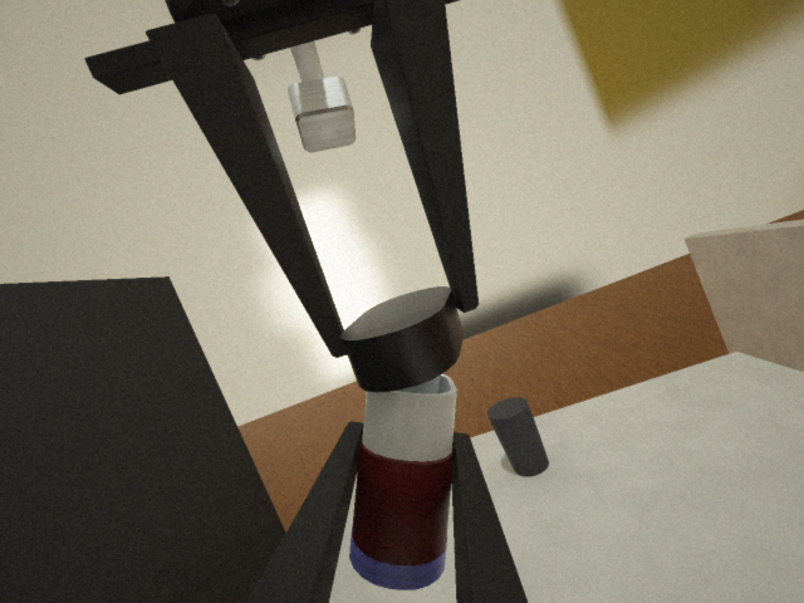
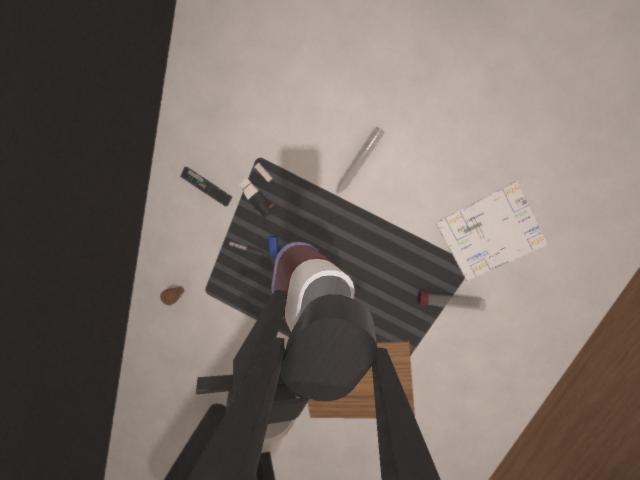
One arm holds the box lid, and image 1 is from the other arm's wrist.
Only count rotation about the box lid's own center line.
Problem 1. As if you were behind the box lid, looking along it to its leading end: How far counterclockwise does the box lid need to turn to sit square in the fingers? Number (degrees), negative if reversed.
23
